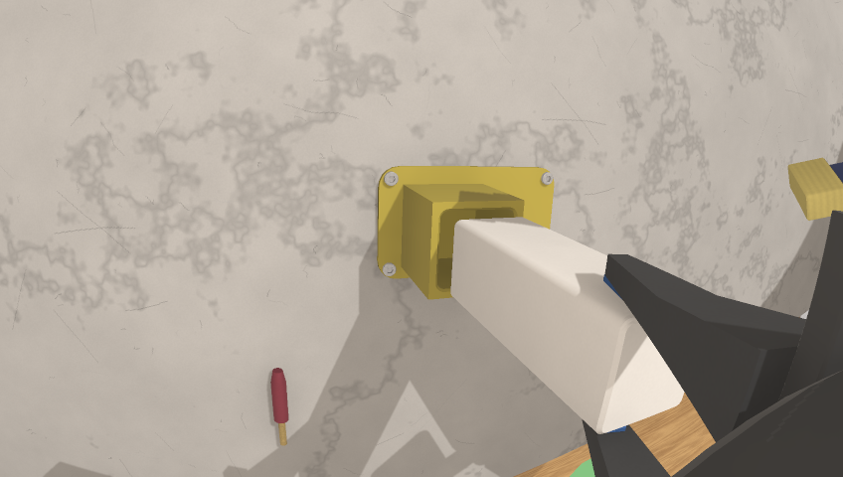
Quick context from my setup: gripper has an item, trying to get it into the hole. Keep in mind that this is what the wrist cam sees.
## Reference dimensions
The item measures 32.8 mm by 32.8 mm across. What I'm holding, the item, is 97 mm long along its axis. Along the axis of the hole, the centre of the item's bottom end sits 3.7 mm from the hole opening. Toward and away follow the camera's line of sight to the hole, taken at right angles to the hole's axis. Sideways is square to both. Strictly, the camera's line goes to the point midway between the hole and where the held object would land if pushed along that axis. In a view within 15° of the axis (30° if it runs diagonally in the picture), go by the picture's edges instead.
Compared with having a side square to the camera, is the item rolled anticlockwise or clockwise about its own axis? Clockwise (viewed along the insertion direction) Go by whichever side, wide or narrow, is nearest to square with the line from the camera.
Anticlockwise
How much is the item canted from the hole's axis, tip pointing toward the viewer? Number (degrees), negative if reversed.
1.4
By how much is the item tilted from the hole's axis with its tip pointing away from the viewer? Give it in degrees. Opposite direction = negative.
-1.4
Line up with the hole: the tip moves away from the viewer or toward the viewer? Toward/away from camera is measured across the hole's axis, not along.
Toward
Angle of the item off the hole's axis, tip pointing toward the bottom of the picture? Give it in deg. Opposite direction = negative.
0.9
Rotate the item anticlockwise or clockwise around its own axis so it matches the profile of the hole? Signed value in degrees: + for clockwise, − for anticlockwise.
0.0
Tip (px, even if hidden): [488, 256]
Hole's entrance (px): [477, 249]
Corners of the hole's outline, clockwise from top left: [441, 211], [515, 209], [509, 283], [437, 290]
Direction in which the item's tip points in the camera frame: [-0.33, -0.27, 0.91]
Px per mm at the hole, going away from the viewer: 2.1
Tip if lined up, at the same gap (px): [481, 252]
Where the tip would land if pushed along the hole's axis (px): [484, 253]
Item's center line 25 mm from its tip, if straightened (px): [517, 277]
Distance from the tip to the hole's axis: 4.0 mm
